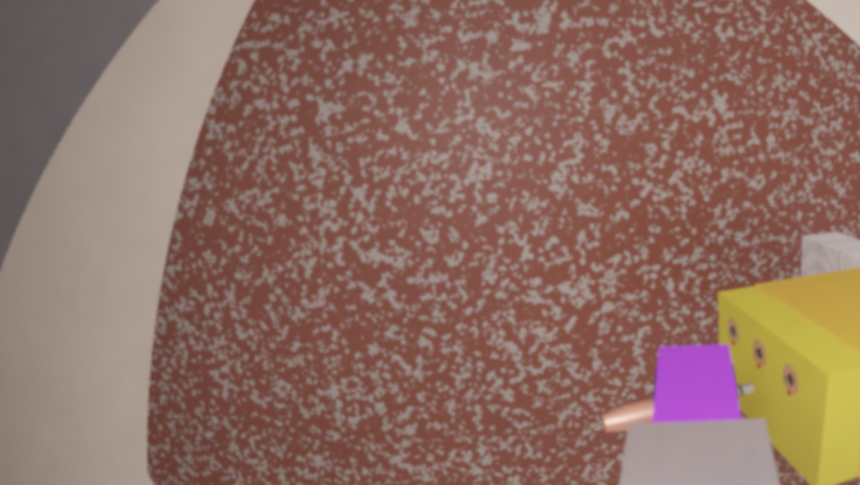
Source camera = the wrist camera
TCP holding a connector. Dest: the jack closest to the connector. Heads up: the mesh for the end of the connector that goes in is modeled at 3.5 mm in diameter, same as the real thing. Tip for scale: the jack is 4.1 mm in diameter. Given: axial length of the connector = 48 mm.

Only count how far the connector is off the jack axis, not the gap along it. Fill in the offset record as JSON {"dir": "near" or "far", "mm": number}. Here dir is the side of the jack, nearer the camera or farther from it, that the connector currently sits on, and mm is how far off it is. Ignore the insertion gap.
{"dir": "far", "mm": 3.7}

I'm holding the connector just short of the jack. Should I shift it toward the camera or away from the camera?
I should shift it toward the camera.

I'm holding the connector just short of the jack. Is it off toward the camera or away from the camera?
It's off away from the camera.
